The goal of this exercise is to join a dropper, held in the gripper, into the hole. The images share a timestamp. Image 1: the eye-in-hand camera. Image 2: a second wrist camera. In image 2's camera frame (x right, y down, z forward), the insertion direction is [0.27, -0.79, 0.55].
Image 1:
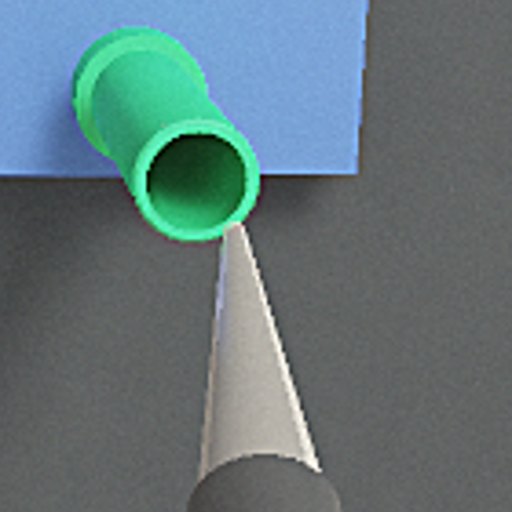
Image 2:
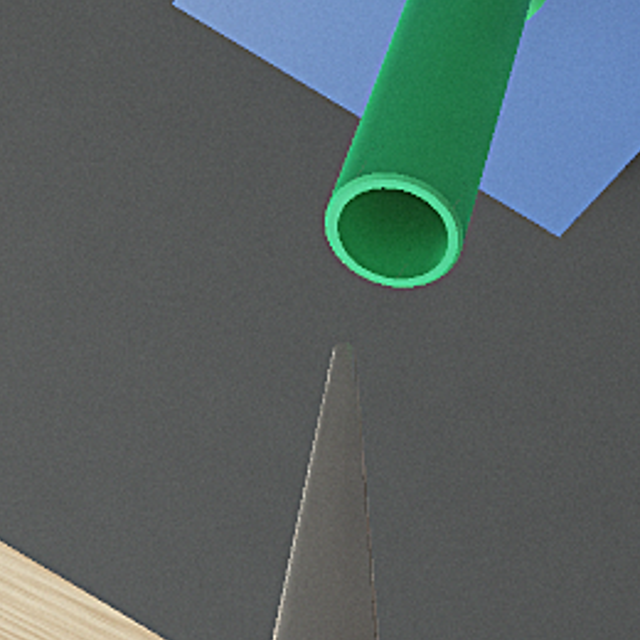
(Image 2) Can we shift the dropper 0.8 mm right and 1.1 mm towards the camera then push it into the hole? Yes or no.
No. That move goes the wrong way. Swing the dropper's tail end 9° left and 10° away from the camera, pivoting on its leading end. Move the dropper 0.8 mm right and 1.1 mm away from the camera. Then slide it straight in.
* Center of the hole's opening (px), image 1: [196, 181]
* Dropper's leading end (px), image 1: [233, 229]
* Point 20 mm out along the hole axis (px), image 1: [227, 226]
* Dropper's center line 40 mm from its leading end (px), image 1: [255, 447]
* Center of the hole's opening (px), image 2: [392, 235]
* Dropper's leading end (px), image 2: [344, 351]
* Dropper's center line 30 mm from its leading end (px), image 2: [328, 605]
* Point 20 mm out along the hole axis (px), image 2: [344, 380]
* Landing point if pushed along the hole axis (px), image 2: [387, 223]
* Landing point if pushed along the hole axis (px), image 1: [206, 189]
